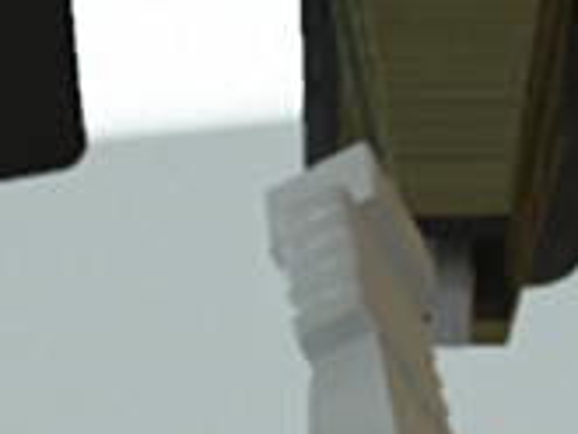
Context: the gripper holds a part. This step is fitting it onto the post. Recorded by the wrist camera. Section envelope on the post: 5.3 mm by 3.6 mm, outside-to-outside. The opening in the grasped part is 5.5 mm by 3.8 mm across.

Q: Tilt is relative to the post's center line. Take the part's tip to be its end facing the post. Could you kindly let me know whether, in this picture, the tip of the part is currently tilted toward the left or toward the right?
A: The tip is tilted toward the left.
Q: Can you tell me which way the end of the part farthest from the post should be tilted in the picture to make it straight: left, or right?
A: Left
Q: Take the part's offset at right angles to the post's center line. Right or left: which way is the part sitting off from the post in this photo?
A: left
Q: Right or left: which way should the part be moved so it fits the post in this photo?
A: right
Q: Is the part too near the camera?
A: Yes
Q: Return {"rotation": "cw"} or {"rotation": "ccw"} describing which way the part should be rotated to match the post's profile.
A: {"rotation": "cw"}
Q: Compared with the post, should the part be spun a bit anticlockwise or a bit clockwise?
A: clockwise
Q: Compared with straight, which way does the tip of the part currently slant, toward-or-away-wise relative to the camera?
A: Toward the camera
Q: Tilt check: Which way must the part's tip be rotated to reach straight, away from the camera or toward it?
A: The tip must be rotated 3° away from the camera.
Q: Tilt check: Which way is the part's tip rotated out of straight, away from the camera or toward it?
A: The tip is rotated 3° toward the camera.
